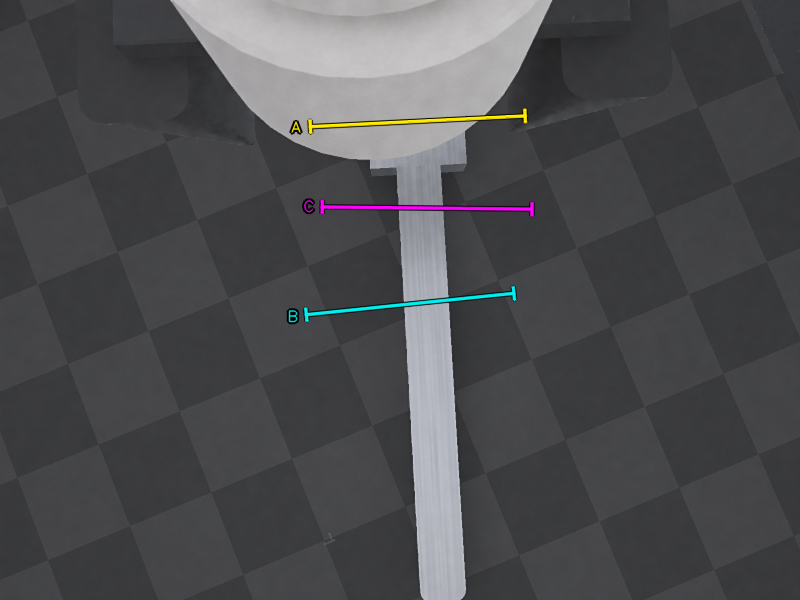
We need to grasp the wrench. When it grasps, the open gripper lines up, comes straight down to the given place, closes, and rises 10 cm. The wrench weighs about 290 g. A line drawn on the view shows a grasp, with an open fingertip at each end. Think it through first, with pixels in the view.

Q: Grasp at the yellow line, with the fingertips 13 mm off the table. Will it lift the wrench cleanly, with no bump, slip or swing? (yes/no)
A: Open fingertips: (310, 126) and (525, 115)
Way in: clear.
Between the pads: nothing. They close 3 mm short of it.
Answer: no
